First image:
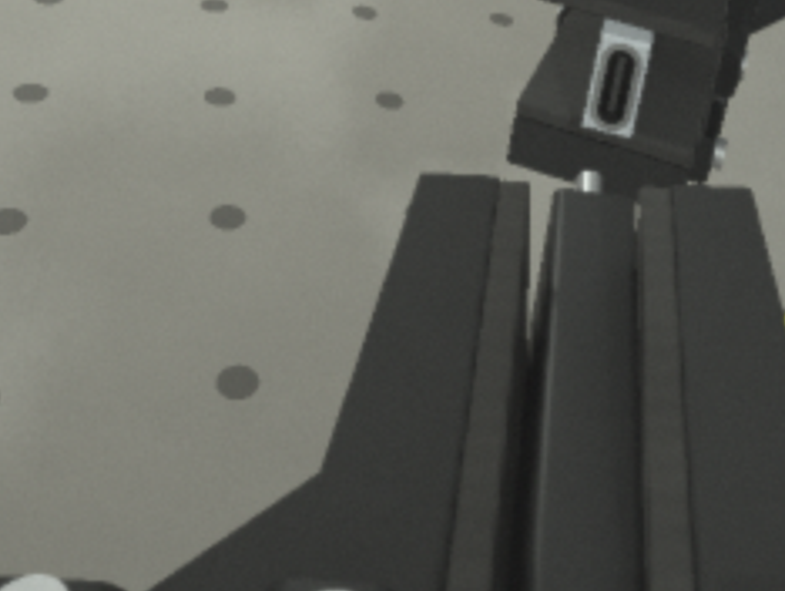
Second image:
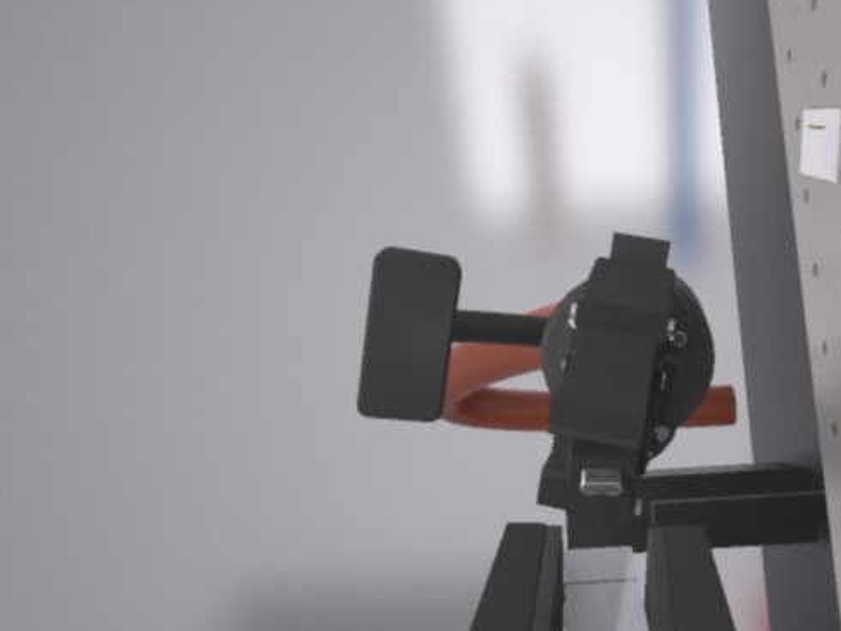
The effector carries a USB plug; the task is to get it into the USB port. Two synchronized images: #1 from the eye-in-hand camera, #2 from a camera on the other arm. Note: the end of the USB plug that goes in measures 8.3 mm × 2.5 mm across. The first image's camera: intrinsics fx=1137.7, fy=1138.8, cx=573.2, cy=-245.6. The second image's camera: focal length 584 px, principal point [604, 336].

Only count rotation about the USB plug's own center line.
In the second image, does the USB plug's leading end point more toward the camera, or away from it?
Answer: toward
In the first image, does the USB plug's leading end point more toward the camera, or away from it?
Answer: away
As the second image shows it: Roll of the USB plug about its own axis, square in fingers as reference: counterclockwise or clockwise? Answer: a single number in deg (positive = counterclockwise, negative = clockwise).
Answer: 7
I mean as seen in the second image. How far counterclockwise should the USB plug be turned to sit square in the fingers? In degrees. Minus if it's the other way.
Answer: -7
